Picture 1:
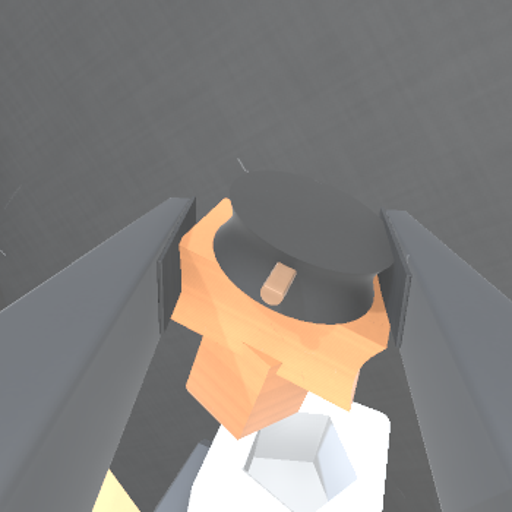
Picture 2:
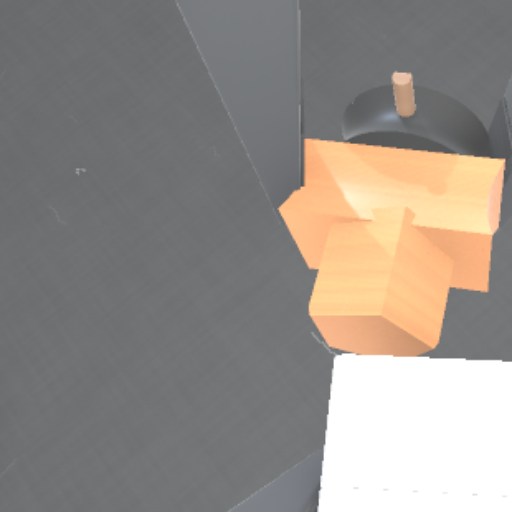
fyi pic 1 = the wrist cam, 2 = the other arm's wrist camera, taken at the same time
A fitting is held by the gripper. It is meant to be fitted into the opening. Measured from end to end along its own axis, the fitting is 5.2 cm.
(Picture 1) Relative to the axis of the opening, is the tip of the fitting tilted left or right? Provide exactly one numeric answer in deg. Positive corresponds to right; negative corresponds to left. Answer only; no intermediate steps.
-7

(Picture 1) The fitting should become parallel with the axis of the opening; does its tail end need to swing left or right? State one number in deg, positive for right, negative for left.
-7

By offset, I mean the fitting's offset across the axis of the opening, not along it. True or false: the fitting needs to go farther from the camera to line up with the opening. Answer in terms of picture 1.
False

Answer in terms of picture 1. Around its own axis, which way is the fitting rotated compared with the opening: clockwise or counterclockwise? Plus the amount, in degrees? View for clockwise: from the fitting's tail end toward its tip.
clockwise, 2°

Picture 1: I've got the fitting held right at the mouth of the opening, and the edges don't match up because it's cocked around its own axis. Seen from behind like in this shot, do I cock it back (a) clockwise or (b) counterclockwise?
b
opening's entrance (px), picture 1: (301, 452)
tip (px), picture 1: (242, 387)
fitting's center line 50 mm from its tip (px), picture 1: (311, 224)
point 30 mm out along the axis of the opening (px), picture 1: (329, 365)
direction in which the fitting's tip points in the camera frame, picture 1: [-0.32, 0.86, 0.40]
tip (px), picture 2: (370, 339)
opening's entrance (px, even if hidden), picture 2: (452, 391)
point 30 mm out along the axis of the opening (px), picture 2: (459, 259)
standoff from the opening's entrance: 11 mm
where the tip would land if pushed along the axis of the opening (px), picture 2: (365, 390)
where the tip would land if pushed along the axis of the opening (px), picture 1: (235, 418)

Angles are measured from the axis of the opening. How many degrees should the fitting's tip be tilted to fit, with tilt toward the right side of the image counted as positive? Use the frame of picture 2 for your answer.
7°
